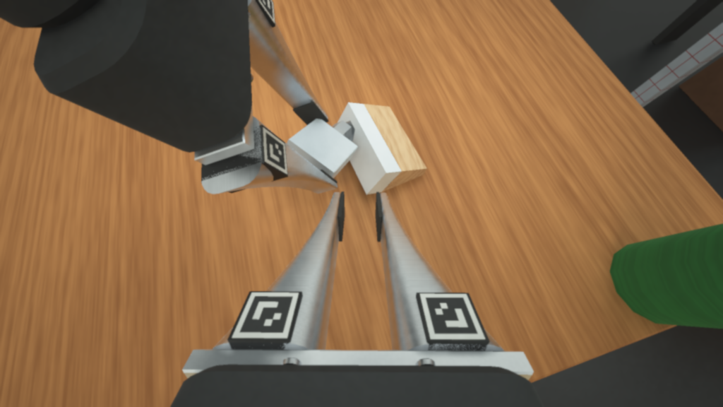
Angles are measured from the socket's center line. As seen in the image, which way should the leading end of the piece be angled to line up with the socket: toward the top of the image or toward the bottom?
bottom
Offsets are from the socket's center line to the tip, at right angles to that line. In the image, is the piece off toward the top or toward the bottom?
Top
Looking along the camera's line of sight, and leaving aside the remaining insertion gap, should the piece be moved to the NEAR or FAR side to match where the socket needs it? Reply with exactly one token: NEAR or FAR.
FAR
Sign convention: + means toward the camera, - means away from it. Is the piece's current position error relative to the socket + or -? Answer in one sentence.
The error is +.
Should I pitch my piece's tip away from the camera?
No.
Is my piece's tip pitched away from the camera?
Yes.
